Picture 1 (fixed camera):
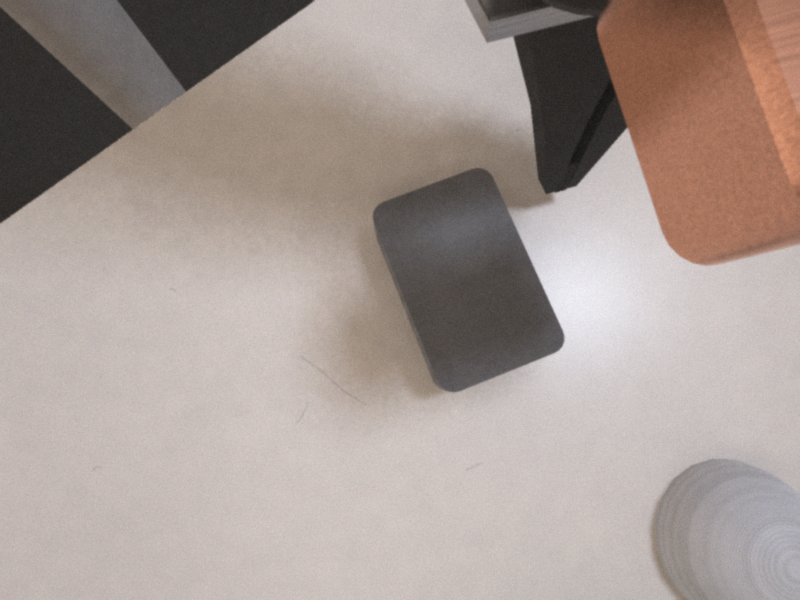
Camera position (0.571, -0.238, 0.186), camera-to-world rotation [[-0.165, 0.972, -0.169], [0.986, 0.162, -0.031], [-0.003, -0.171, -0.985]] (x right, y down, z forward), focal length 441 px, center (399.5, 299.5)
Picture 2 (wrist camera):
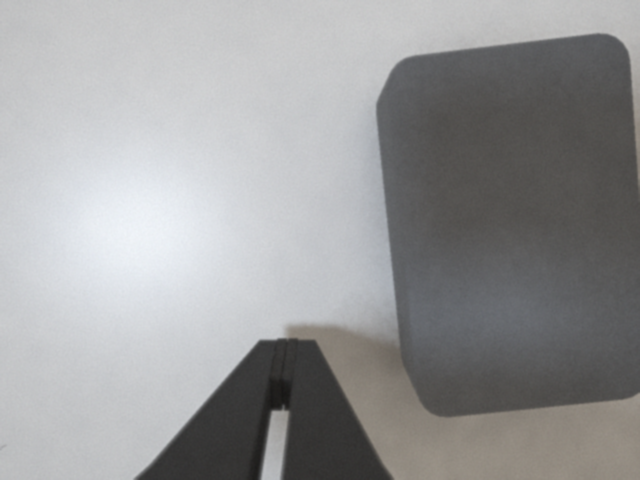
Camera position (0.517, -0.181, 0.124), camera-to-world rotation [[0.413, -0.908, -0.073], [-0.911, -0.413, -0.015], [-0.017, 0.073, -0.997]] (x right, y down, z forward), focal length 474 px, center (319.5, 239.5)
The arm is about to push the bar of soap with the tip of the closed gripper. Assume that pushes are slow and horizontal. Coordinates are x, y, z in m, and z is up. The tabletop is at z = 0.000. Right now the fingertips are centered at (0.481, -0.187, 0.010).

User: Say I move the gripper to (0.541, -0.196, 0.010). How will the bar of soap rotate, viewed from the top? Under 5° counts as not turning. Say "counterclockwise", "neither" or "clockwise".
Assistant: clockwise

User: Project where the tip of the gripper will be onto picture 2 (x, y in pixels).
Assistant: (427, 138)

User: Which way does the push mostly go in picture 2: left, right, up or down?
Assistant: up

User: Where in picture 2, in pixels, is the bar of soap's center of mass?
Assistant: (501, 228)

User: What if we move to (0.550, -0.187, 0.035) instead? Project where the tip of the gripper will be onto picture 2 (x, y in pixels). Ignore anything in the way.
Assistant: (434, 54)
